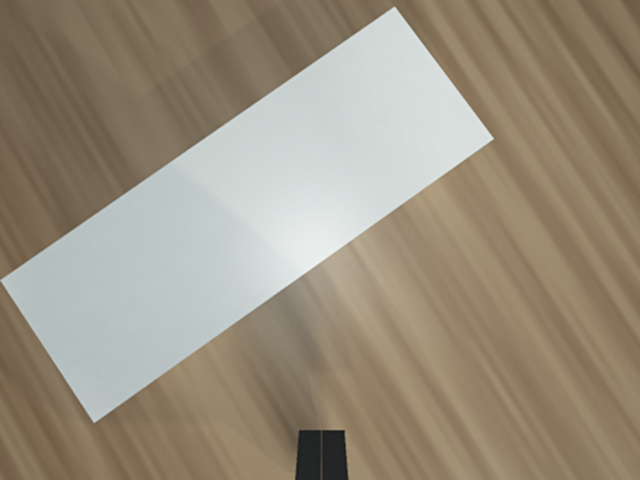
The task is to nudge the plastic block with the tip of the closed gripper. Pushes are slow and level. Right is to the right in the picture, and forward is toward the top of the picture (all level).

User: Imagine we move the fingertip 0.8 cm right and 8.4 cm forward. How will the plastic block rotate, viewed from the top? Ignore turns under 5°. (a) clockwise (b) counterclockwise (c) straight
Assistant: b
